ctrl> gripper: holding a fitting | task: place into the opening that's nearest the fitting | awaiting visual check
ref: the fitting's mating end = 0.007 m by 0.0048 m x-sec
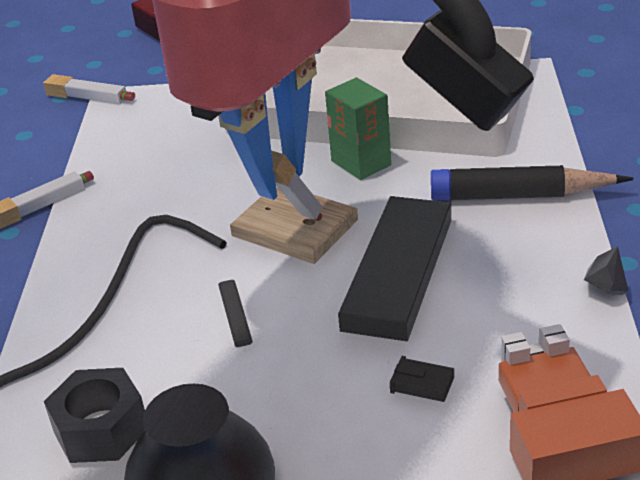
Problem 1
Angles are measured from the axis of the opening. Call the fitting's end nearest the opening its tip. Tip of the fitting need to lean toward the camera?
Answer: Yes
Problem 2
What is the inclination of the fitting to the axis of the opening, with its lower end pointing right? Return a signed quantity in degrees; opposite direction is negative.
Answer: 18
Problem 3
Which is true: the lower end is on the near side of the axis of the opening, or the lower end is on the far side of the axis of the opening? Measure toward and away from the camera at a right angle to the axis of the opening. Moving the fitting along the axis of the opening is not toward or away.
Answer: near side
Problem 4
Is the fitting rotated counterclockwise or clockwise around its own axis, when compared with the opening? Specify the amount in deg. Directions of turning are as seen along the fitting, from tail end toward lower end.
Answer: Unclear from this view: somewhere between 13° clockwise and 19° counterclockwise. I'd look again from closer, or from another side.
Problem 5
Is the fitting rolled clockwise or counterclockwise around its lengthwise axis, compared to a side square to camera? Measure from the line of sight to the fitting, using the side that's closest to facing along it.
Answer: counterclockwise
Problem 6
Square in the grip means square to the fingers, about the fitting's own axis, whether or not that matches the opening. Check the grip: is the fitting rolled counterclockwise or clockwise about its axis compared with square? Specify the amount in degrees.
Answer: Can't tell exactly from this view: probably between 10° clockwise and 21° counterclockwise. A closer look or another angle would help.
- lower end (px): (316, 216)
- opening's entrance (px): (308, 221)
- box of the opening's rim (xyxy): [302, 218, 315, 225]
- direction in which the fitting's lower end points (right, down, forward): [0.34, 0.40, 0.85]
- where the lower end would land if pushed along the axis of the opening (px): (317, 224)
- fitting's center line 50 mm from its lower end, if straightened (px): (308, 138)
